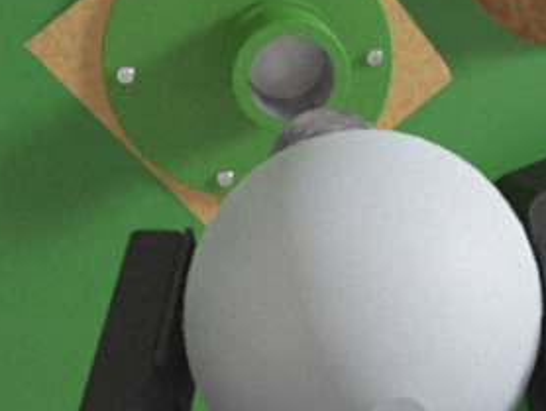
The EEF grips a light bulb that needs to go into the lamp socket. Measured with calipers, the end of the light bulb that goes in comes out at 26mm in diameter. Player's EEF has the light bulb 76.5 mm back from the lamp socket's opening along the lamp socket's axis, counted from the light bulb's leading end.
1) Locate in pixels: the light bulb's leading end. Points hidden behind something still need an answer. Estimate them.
(326, 160)
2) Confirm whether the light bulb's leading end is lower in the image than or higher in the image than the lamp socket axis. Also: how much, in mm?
Higher, 0.3 mm
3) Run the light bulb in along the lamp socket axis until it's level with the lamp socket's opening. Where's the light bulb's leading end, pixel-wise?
(291, 77)
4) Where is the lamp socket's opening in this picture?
(292, 78)
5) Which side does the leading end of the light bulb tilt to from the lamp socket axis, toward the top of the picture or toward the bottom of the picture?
Up
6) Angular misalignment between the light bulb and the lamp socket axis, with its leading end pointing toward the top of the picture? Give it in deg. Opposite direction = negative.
2
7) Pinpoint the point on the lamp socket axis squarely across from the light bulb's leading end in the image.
(327, 162)
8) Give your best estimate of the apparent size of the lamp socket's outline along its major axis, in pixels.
87 px
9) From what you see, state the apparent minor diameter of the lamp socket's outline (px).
83 px
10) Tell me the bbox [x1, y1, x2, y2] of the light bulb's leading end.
[271, 109, 379, 210]
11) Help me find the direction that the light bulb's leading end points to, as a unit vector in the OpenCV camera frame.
[-0.20, -0.29, 0.93]
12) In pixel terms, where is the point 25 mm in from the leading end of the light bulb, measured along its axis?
(339, 210)
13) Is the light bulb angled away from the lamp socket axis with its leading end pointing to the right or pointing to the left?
Right
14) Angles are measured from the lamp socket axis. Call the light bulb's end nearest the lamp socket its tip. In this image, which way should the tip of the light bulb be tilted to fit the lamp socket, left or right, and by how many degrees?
Left, 3 degrees
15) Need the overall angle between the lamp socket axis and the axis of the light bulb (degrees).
3°
